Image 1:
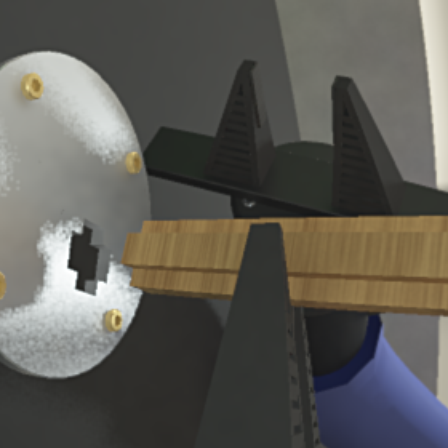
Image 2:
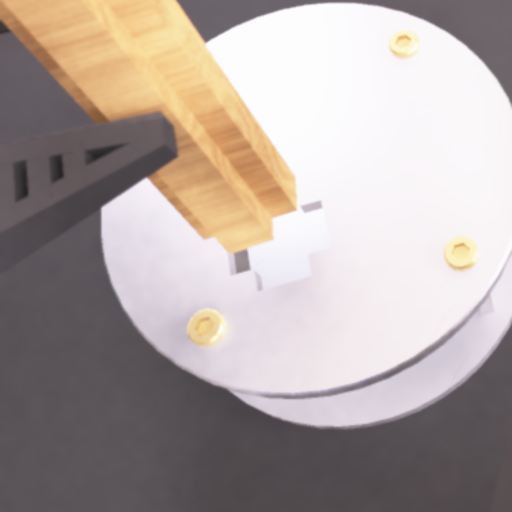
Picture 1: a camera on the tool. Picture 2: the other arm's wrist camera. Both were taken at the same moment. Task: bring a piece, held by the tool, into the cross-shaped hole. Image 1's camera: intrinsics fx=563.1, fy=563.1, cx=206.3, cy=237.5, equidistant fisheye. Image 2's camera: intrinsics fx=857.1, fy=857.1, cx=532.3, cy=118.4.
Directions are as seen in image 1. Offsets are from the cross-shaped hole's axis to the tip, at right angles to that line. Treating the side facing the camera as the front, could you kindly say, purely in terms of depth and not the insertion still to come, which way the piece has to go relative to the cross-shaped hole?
Toward the front
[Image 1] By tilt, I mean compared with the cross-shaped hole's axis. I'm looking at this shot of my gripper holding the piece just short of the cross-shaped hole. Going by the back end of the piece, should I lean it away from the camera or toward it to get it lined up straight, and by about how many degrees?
Away from the camera, 15°
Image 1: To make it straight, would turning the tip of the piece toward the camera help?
Yes
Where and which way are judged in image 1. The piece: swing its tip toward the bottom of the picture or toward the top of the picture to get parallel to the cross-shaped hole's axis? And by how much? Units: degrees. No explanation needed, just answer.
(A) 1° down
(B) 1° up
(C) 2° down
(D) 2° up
C
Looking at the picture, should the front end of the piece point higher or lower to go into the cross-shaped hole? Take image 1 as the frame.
lower
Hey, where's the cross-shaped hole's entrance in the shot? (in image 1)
(90, 258)
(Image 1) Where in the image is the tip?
(147, 257)
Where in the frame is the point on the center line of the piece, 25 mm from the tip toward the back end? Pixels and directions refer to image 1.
(227, 260)
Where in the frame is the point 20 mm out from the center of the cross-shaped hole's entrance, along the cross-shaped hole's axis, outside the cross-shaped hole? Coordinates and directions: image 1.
(156, 257)
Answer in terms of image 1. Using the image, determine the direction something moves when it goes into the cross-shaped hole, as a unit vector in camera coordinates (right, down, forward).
[-0.92, 0.03, 0.40]
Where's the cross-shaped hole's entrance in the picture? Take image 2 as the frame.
(276, 237)
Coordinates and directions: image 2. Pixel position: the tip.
(250, 207)
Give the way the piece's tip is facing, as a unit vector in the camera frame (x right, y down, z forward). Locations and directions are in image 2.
[0.19, 0.63, 0.76]
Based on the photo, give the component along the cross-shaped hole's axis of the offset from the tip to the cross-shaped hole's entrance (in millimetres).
16.9
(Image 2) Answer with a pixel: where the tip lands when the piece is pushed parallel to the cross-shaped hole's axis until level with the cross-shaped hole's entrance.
(278, 240)
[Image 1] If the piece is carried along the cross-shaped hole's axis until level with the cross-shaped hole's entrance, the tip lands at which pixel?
(92, 258)
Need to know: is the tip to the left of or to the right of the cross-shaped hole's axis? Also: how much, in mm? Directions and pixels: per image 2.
0.5 mm right
